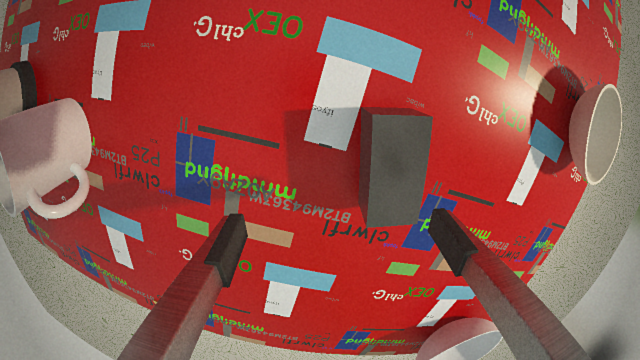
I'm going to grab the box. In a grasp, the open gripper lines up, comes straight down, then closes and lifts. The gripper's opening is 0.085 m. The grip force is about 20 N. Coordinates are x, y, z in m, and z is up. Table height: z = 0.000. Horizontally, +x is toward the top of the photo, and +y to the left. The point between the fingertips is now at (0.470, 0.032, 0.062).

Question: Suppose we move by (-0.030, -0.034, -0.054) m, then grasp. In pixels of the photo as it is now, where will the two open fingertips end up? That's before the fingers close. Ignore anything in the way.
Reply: (320, 216) and (433, 212)

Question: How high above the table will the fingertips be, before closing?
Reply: 0.008 m

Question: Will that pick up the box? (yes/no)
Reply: no

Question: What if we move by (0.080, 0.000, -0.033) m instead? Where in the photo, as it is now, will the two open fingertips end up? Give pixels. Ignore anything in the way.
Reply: (250, 44) and (421, 47)

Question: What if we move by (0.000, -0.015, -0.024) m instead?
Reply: (285, 199) and (436, 195)

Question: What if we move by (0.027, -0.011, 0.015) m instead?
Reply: (253, 186) and (480, 181)

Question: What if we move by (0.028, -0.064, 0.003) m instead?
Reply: (400, 169) and (537, 169)
